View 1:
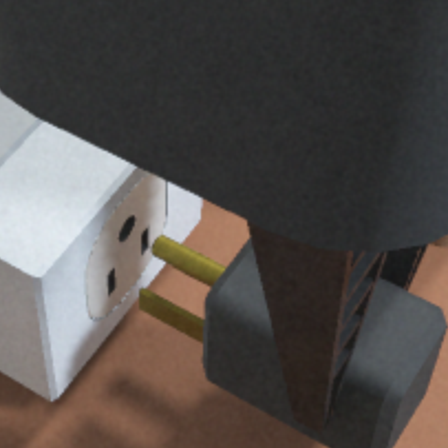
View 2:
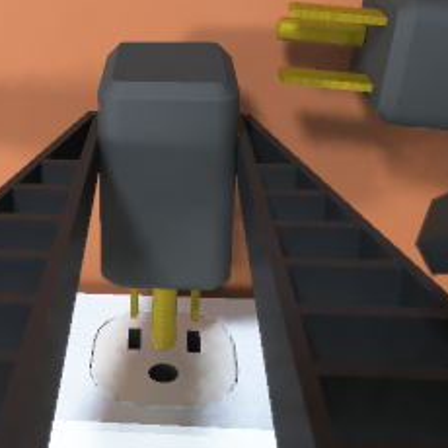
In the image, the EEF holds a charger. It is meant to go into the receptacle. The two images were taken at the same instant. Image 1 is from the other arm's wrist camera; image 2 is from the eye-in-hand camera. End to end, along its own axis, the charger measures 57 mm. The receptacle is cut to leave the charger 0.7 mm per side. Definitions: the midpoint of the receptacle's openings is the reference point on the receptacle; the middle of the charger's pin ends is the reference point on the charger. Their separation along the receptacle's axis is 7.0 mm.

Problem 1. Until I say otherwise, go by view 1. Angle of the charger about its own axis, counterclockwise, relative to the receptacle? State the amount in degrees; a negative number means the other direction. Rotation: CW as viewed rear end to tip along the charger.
0
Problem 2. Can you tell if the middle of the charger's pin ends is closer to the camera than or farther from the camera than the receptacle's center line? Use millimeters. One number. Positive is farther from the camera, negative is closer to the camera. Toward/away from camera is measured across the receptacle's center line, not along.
0.1
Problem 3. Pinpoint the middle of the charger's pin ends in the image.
(156, 261)
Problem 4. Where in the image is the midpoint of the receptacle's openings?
(127, 246)
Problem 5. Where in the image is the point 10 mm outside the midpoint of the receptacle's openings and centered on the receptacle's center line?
(168, 267)
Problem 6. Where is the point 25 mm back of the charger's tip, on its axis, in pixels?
(263, 317)
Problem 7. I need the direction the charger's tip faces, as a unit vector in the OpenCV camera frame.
[-0.81, -0.43, 0.40]
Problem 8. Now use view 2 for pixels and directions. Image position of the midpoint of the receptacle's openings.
(163, 354)
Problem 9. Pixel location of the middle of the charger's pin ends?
(164, 326)
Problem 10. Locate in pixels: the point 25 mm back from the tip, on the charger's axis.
(166, 218)
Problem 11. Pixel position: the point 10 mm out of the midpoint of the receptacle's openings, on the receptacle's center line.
(164, 314)
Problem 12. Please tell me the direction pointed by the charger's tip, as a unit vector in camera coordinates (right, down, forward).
[0.02, 0.93, 0.37]
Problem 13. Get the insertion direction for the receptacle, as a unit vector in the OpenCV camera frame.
[0.02, 0.93, 0.37]
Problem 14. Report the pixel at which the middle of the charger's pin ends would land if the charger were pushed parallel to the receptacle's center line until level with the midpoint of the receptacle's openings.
(163, 354)
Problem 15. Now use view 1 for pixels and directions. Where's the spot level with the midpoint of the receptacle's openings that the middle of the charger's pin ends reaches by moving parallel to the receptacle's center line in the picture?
(127, 246)
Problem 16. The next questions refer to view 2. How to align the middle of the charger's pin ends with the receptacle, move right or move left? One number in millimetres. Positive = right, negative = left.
0.0
